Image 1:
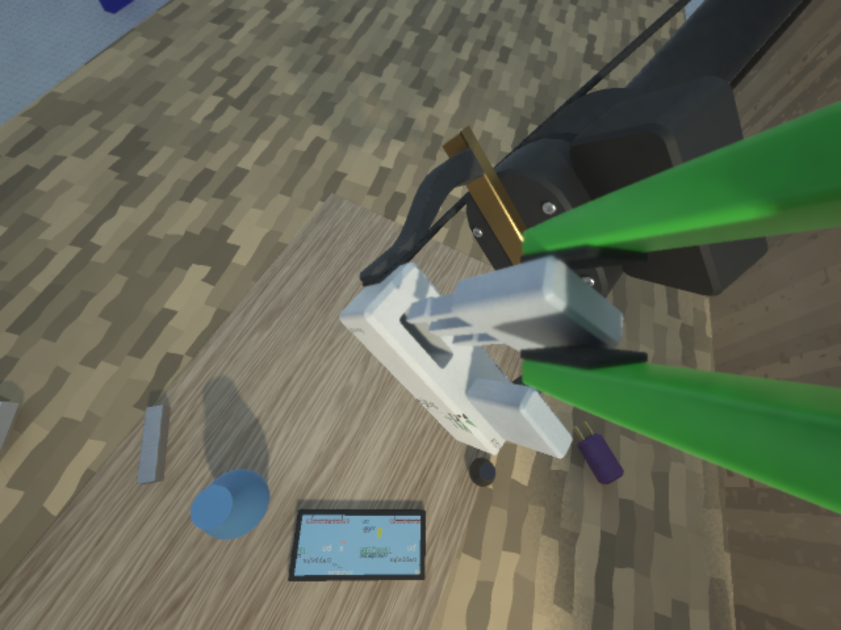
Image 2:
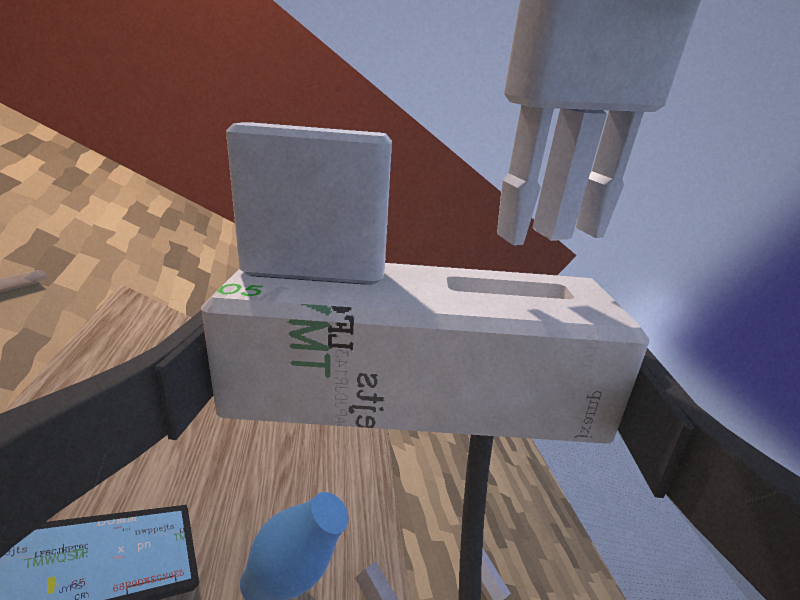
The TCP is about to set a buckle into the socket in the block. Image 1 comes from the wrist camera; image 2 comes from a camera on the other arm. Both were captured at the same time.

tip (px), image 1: (435, 325)
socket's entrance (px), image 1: (427, 337)
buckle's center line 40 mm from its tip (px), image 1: (572, 307)
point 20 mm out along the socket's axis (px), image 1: (471, 338)
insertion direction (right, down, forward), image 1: [-0.54, 0.06, 0.84]
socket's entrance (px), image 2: (508, 287)
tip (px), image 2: (551, 235)
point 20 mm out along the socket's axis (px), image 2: (530, 171)
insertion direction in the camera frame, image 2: [-0.07, 0.90, 0.42]
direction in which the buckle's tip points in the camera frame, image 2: [-0.07, 0.86, 0.50]
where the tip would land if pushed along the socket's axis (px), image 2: (539, 289)
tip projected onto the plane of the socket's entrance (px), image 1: (415, 325)
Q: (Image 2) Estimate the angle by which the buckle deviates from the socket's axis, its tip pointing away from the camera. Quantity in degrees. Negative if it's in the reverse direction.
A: +5
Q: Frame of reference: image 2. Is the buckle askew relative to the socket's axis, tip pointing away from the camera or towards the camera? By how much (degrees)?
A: away, 5°
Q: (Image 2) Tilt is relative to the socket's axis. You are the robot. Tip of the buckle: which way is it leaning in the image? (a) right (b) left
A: b
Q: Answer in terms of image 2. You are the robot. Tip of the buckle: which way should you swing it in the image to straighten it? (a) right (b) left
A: a
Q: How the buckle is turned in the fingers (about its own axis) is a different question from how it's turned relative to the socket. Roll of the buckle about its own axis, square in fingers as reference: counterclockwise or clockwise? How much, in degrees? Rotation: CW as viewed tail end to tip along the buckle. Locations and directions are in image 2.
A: clockwise, 24°
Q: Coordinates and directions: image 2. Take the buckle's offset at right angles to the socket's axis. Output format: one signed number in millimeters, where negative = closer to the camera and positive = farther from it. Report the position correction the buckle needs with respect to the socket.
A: -1.9
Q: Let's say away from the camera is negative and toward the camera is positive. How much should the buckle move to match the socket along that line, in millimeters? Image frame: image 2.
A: +1.9 mm
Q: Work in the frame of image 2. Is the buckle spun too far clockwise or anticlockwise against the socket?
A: anticlockwise
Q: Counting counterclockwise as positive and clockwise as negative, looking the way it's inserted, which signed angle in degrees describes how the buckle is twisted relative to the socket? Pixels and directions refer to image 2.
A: 22°
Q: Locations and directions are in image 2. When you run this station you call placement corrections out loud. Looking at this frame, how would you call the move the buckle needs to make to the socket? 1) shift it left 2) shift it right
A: 1
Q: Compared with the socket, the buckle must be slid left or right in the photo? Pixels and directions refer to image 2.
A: Left
